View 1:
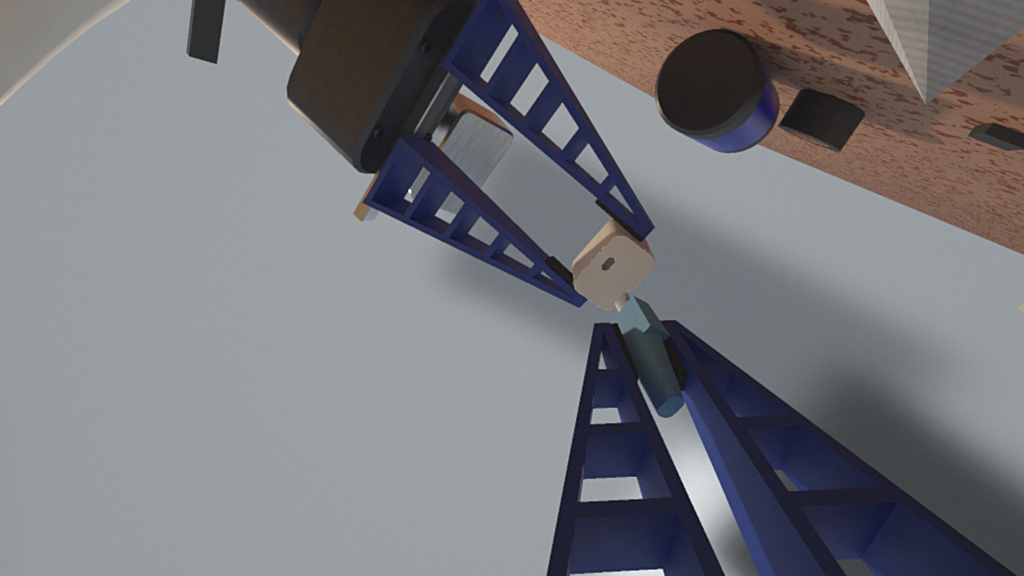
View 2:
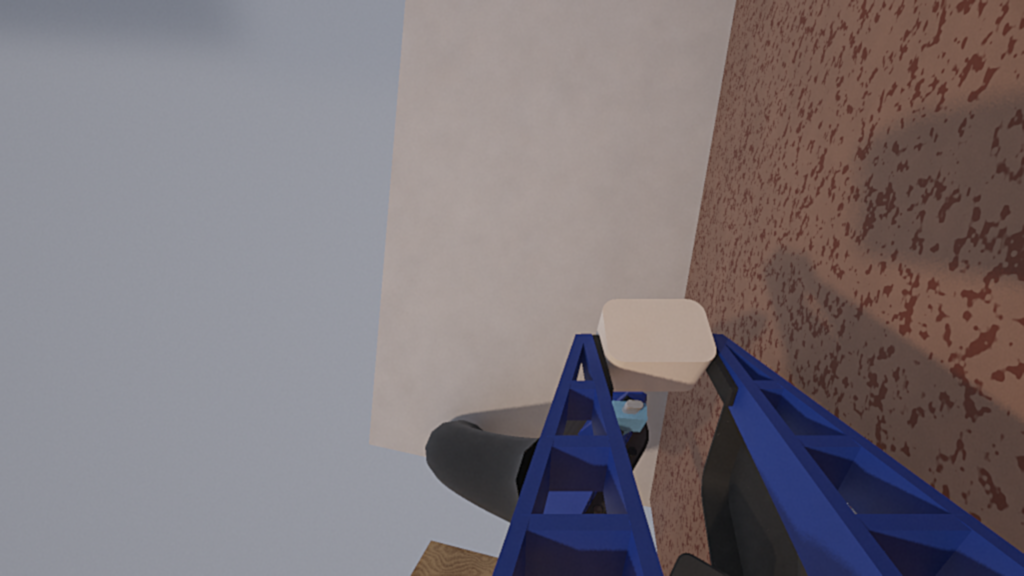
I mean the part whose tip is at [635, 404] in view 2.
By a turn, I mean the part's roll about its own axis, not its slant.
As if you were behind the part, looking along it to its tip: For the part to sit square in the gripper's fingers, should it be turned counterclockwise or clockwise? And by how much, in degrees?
Counterclockwise, 31°
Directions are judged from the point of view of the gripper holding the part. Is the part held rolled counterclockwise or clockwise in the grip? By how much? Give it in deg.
Clockwise, 31°
